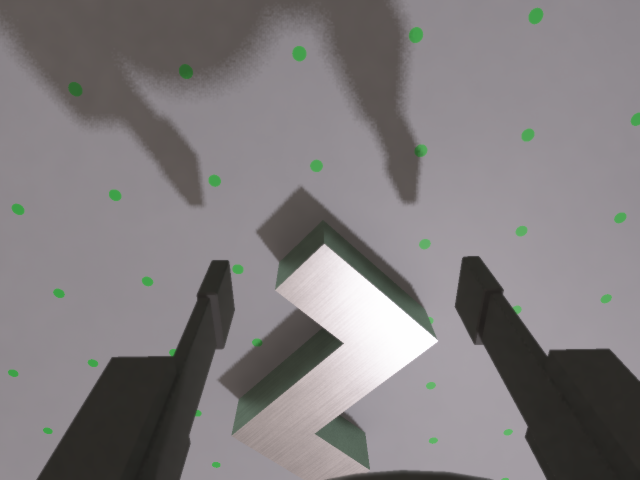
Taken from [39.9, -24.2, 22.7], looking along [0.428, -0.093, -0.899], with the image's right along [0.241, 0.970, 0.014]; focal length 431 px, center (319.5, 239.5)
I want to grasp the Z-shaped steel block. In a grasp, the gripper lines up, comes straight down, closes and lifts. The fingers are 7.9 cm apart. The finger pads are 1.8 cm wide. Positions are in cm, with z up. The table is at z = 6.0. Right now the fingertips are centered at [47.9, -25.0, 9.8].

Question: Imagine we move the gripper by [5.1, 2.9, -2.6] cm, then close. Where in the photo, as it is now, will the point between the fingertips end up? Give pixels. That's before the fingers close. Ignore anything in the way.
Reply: [429, 333]

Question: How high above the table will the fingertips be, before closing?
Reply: 1.2 cm

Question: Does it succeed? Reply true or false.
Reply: false
